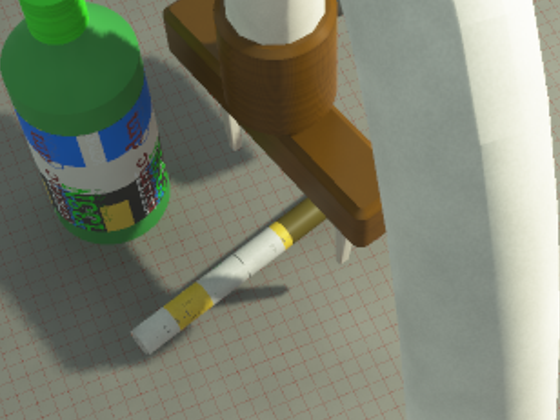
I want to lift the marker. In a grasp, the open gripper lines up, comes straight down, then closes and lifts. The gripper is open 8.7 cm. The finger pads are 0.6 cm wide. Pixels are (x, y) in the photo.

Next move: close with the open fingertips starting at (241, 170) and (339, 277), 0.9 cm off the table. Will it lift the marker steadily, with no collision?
Yes
